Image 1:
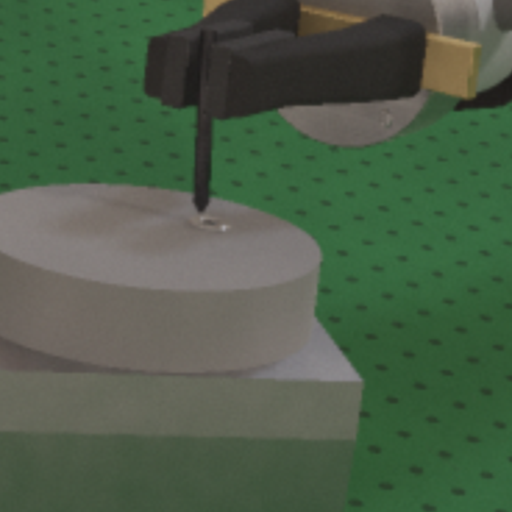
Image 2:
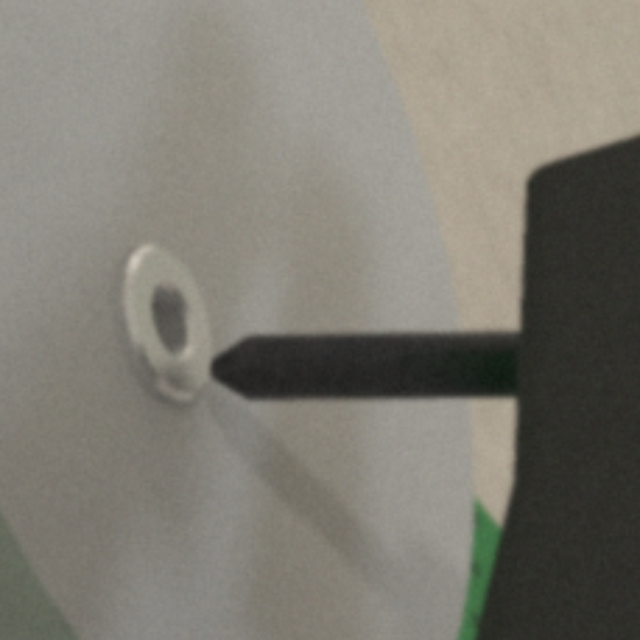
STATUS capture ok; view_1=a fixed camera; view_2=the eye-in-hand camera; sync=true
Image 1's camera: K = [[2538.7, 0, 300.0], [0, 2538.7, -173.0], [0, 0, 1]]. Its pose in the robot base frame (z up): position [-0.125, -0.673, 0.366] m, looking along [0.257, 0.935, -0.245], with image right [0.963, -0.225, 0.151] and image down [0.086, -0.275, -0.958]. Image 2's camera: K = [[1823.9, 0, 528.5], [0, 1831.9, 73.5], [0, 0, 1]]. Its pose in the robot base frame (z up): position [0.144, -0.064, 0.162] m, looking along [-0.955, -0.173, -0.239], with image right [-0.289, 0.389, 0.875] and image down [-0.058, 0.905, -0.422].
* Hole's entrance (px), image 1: (210, 221)
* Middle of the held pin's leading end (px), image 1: (200, 212)
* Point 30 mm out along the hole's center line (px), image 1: (223, 109)
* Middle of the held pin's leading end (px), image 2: (214, 368)
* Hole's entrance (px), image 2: (173, 320)
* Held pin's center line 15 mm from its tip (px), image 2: (418, 365)
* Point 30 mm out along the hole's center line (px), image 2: (575, 197)
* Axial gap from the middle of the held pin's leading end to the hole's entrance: 1.2 mm
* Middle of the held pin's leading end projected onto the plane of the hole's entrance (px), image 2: (199, 372)
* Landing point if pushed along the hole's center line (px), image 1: (200, 216)
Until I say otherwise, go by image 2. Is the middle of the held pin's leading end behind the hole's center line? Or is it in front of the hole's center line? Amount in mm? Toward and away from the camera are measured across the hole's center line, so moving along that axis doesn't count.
1.6 mm behind
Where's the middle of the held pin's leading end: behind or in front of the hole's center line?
Behind
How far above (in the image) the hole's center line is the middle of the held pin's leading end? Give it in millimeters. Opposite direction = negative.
-4.0
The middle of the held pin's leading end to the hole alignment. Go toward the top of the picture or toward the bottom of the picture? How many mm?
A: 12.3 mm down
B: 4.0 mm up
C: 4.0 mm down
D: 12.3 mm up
B
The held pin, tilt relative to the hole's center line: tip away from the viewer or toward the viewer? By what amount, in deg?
0 deg
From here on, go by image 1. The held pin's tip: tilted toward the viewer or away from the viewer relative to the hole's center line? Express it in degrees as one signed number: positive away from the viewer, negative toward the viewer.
-13
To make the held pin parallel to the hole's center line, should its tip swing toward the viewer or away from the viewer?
Away
